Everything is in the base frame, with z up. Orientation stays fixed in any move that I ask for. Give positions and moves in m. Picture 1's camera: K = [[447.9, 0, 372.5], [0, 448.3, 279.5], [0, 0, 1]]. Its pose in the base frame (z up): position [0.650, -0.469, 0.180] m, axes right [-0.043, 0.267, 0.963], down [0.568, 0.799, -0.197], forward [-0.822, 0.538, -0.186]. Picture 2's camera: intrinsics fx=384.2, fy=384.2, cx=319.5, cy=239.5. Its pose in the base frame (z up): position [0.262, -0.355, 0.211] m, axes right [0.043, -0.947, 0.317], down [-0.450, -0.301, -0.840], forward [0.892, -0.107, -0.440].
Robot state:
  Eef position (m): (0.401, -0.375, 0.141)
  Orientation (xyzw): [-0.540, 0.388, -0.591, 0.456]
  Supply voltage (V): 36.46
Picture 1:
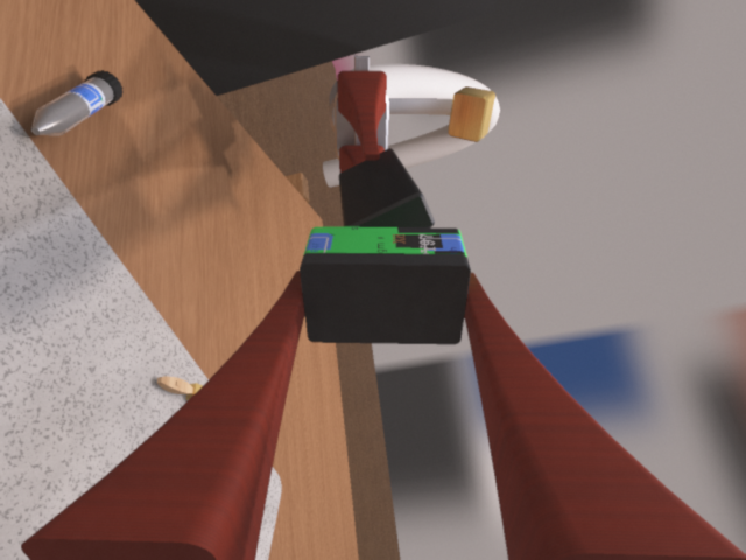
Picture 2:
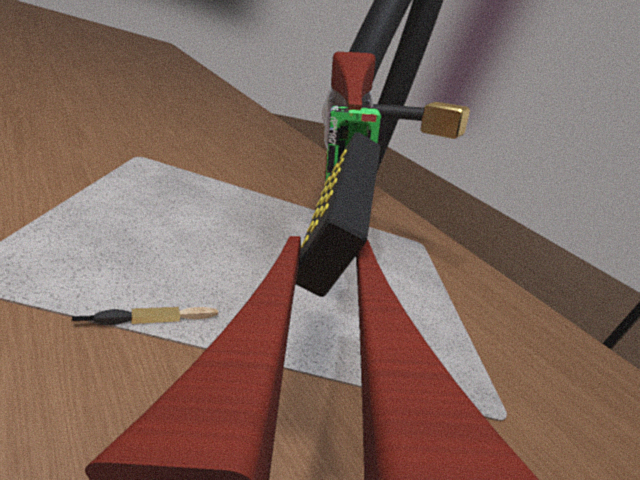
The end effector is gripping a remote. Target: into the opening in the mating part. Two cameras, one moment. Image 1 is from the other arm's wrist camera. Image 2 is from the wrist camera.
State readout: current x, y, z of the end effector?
(0.401, -0.375, 0.141)
